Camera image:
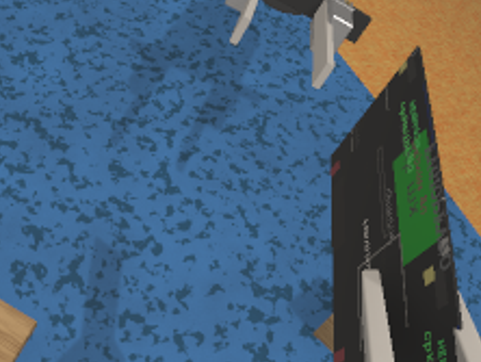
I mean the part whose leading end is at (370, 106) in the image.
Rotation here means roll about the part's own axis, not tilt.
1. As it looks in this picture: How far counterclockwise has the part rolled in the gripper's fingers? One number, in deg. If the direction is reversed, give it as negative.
-27
